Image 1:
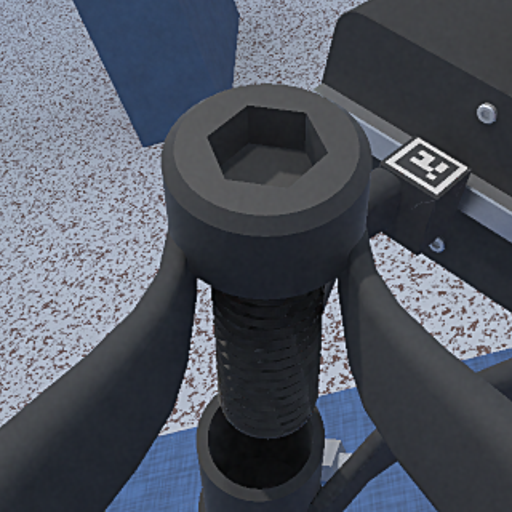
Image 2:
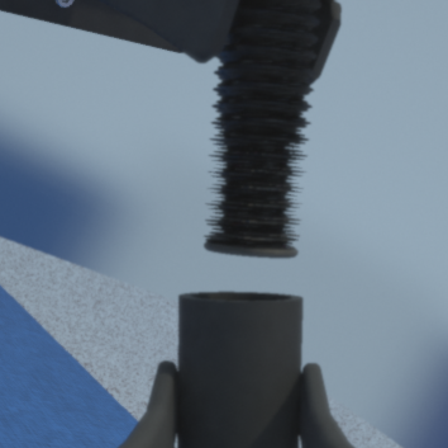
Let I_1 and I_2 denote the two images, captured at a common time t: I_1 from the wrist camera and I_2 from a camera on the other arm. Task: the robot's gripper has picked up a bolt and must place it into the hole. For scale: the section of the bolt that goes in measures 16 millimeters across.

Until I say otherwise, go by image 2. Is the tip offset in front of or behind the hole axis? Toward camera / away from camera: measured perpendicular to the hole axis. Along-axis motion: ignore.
in front
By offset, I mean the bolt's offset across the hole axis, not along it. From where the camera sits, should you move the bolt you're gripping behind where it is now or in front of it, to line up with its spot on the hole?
Behind
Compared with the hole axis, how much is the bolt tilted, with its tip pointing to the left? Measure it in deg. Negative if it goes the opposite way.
3
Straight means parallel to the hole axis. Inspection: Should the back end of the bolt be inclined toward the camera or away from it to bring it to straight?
The back end should be inclined 3° away from the camera.
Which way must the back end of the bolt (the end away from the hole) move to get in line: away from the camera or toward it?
Away from the camera
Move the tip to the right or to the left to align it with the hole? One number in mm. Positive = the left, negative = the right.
1
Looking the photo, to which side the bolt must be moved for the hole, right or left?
Left
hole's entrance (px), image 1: x=260, y=436
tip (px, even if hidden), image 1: x=268, y=394
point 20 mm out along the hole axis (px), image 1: x=259, y=379
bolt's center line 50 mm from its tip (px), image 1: x=267, y=180
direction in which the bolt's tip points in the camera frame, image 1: [-0.03, 0.72, 0.70]
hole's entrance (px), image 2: x=241, y=296
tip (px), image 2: x=250, y=252
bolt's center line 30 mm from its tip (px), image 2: x=265, y=61
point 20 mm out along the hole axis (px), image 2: x=243, y=175
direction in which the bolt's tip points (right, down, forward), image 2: [-0.08, 0.99, 0.15]
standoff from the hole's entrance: 7 mm
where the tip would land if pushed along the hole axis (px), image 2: x=249, y=298
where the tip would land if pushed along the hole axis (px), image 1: x=268, y=414
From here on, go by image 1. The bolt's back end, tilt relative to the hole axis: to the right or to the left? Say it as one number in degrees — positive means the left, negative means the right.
0
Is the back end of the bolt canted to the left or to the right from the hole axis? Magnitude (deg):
0°
